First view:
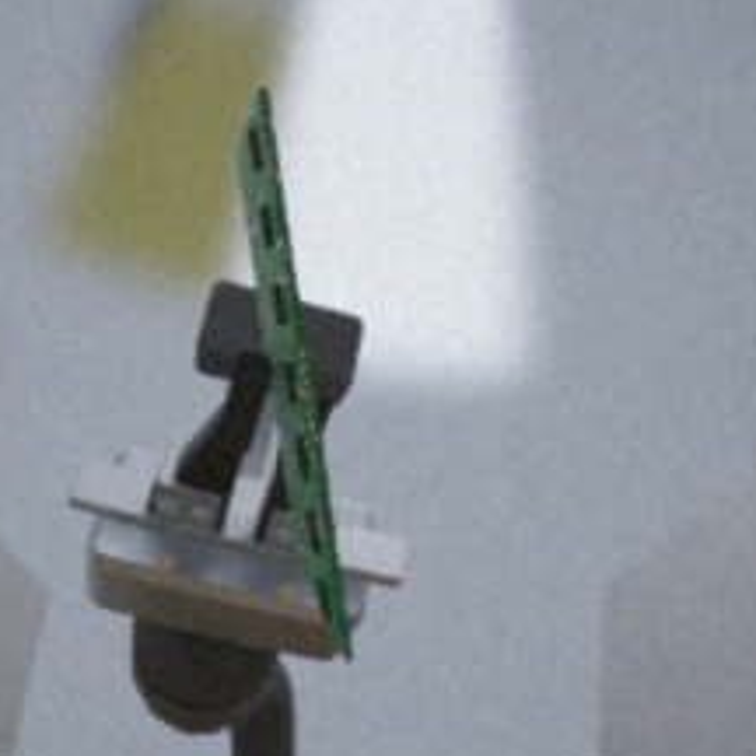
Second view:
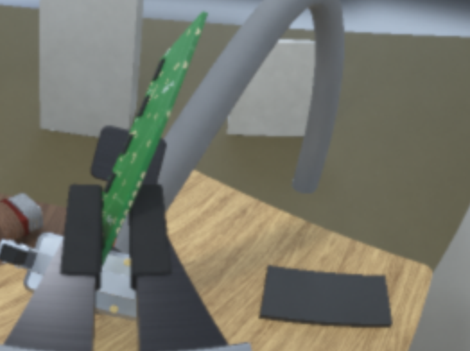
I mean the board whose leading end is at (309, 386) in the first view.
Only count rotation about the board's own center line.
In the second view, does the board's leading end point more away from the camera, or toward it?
away
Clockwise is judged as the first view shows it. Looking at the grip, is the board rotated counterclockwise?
yes
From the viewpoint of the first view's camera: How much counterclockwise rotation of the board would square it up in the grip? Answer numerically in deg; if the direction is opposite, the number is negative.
-24
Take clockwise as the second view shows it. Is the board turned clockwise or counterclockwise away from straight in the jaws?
clockwise
